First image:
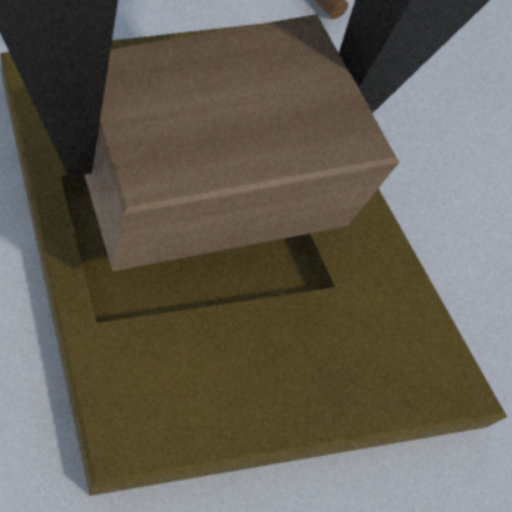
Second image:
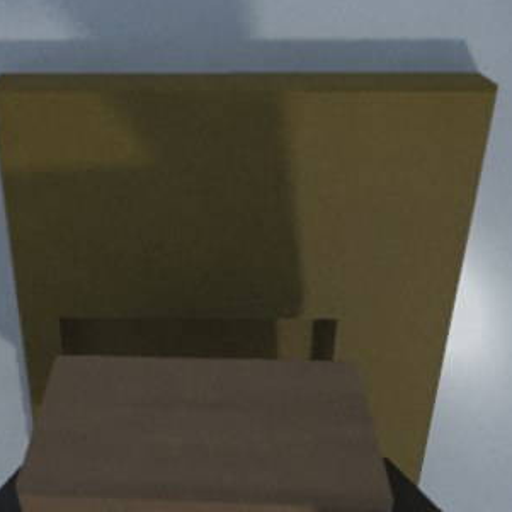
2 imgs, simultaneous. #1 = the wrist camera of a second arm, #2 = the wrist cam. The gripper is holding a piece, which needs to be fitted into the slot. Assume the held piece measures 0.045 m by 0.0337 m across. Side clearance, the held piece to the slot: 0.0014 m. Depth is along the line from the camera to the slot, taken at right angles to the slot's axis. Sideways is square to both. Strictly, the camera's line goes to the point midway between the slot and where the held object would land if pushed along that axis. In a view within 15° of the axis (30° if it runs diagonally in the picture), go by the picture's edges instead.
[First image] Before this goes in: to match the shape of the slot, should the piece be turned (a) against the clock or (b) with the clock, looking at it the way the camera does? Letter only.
b

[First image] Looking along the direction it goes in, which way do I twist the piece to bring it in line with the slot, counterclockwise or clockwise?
Twist it 2° clockwise.

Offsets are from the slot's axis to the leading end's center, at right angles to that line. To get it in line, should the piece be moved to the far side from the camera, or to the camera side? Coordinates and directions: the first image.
To the camera side, 4.8 mm.

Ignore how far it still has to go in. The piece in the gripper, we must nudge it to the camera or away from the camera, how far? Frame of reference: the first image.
To the camera, 4.8 mm.

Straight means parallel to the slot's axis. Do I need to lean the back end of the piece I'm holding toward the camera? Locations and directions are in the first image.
No.

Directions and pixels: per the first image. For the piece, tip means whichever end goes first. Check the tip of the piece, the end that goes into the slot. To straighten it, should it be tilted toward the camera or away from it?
Toward the camera

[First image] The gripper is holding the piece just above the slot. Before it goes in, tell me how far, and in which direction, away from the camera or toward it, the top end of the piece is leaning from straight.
5 degrees, toward the camera

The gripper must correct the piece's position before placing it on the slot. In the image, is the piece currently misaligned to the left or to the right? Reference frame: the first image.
To the left

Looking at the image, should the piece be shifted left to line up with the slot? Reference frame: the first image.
No
